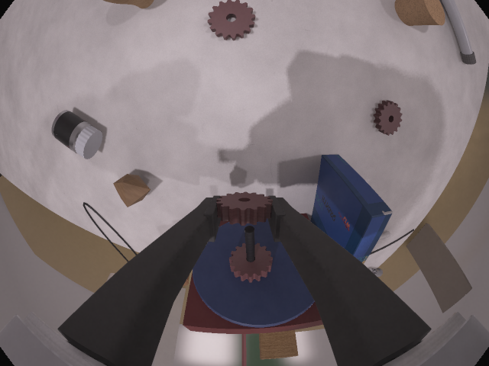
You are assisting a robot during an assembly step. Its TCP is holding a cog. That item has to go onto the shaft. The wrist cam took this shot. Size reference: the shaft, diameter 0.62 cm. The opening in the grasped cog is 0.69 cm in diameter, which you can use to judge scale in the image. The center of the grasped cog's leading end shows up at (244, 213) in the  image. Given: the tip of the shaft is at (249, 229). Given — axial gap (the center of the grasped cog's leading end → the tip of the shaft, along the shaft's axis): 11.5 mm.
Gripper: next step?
Swing the cog's back end 3° left and 18° closer to the camera, pivoting on its leading end. Move the cog 2.5 mm right and 2.2 mm closer to the camera. Then guide it straight on.
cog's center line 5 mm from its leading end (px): (244, 205)
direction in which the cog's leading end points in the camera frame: [0.00, 0.97, 0.23]
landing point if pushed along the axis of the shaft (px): (245, 226)
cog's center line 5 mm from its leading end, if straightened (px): (244, 206)
